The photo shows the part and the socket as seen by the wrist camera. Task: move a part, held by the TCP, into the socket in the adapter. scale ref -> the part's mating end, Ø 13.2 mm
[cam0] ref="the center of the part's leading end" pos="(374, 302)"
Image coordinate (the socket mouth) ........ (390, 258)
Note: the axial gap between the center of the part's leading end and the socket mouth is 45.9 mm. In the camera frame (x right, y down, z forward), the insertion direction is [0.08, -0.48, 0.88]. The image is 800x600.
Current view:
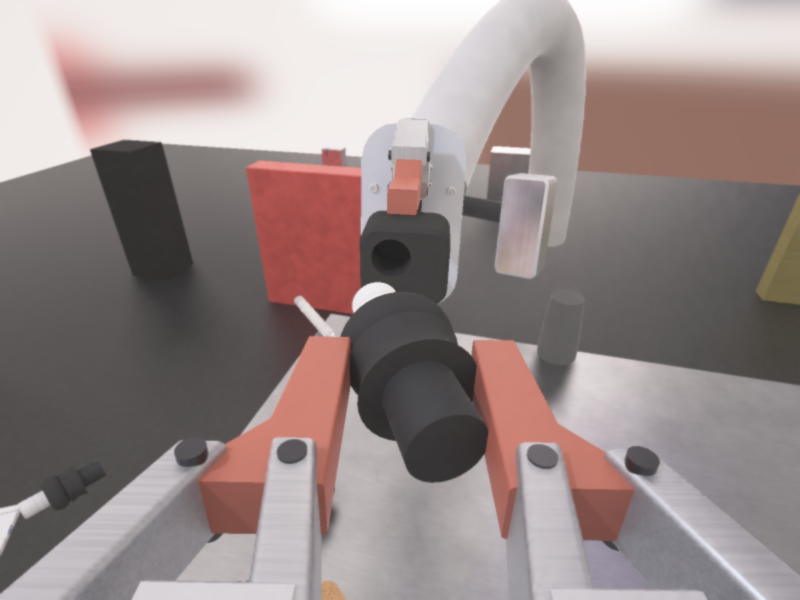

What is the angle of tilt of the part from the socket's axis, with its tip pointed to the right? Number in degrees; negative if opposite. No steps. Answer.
-20
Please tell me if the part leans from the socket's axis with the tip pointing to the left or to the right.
left
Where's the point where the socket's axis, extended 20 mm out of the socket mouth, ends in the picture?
(385, 281)
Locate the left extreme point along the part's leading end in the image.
(353, 300)
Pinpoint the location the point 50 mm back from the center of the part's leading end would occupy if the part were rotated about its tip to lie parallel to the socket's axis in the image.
(340, 430)
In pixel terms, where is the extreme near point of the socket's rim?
(395, 240)
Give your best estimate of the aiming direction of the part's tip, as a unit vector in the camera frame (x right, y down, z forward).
[-0.28, -0.46, 0.84]
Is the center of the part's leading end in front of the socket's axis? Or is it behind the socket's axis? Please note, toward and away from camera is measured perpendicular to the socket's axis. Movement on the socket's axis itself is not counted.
in front
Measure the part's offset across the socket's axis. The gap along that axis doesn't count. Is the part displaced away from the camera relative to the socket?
No
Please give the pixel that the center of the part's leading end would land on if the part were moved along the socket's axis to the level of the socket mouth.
(390, 242)
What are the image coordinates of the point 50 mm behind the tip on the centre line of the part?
(435, 424)
